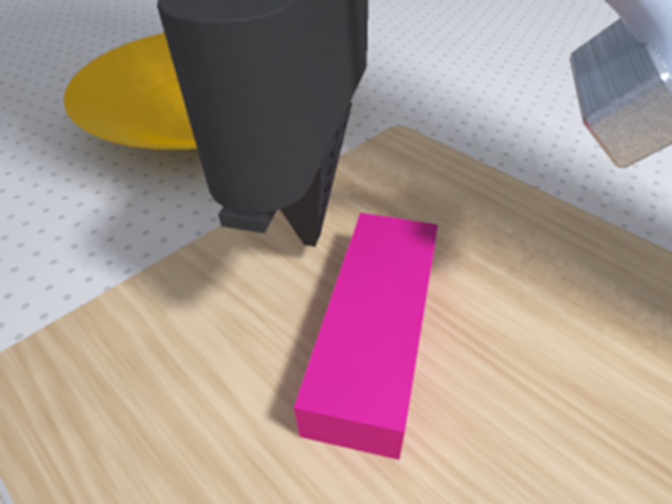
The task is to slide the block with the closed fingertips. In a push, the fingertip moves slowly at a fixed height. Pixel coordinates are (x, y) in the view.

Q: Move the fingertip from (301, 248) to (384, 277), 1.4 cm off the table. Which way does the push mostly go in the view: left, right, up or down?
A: right

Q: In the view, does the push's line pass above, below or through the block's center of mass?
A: Above it

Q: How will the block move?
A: It slides, and turns clockwise by about 20° (seen from above).
